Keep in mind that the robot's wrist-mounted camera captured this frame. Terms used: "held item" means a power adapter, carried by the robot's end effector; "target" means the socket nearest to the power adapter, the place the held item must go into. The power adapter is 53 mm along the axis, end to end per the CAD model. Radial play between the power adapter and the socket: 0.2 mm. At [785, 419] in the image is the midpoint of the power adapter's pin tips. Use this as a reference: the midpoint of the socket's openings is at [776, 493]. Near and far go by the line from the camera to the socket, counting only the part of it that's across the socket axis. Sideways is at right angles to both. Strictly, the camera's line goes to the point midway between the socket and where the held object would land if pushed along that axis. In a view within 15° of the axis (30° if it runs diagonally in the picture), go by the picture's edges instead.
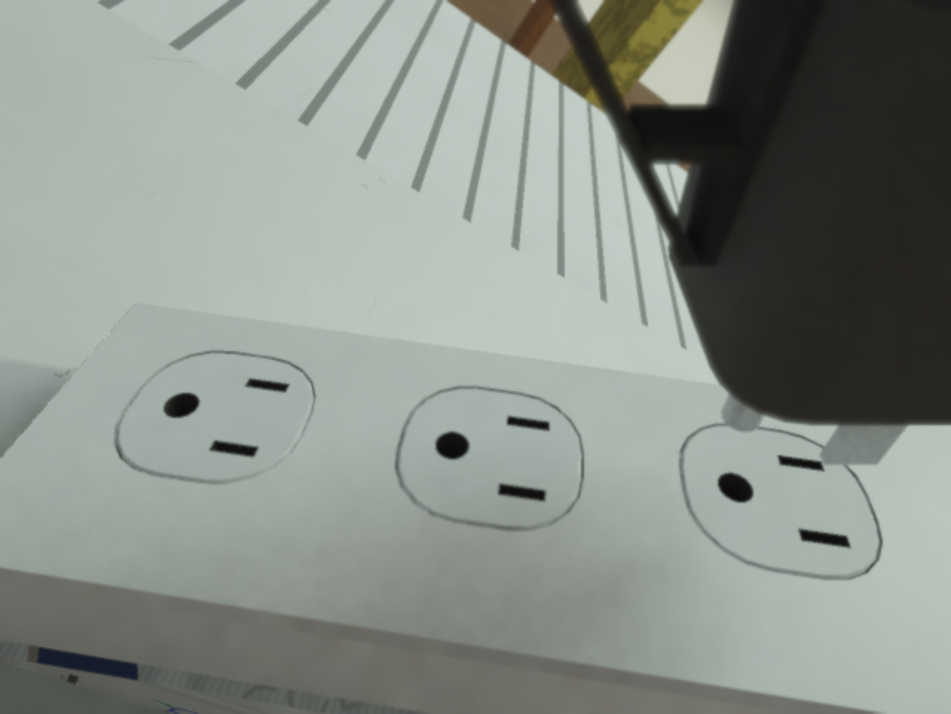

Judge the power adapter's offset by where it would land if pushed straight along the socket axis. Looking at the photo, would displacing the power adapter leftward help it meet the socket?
No
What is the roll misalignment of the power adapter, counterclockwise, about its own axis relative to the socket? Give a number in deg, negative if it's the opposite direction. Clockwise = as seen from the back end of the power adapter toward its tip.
8
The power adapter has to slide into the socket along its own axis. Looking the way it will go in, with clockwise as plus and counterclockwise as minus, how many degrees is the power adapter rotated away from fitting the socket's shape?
-8°
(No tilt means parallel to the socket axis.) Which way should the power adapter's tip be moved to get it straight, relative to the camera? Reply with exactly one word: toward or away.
toward
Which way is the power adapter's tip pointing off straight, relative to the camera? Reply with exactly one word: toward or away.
away
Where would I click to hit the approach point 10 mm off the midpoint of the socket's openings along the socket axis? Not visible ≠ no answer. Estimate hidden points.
[805, 451]
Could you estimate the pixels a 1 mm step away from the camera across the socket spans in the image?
5.0
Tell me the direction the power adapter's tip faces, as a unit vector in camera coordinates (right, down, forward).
[0.00, 0.71, 0.70]
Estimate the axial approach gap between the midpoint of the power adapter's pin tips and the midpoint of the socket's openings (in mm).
16 mm
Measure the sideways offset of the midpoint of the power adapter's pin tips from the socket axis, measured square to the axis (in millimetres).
5 mm
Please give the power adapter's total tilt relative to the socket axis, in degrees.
4 degrees
